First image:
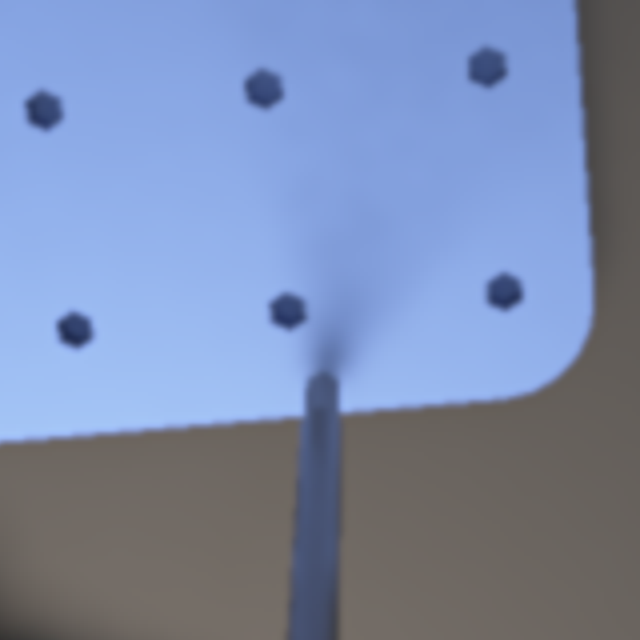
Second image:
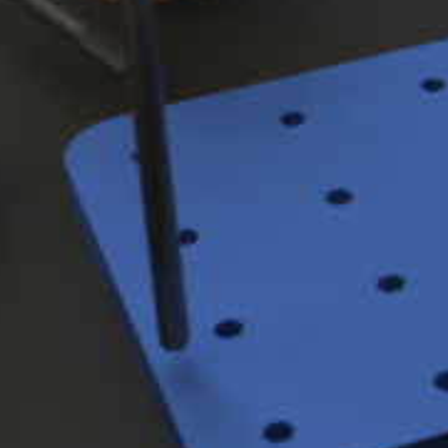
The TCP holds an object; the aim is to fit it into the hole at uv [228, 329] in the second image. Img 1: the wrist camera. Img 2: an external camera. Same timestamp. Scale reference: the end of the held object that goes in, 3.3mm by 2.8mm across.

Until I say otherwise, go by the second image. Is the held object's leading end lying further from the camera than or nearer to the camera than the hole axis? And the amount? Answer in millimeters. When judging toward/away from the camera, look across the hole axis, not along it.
4 mm nearer
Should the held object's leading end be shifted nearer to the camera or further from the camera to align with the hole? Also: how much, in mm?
4 mm further
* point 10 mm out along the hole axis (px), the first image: x=281, y=343
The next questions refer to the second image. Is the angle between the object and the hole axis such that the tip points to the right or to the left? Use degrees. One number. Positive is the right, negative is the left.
1
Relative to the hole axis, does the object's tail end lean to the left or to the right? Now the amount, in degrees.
1 degree left
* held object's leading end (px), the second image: x=175, y=343
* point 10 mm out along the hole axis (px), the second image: x=222, y=253
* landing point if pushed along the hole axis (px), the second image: x=176, y=358
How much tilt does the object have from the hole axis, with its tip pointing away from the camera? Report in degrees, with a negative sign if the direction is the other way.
2
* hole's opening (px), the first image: x=288, y=311
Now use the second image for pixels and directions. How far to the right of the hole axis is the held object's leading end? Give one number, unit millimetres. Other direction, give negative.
-6
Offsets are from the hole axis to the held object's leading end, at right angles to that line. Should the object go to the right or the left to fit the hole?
It should go to the right.
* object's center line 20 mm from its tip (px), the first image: x=319, y=469
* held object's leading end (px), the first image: x=322, y=388
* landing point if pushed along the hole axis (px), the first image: x=323, y=381
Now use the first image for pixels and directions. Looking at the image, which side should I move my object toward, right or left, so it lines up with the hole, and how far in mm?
Left, 4 mm
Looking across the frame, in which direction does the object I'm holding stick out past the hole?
To the right.
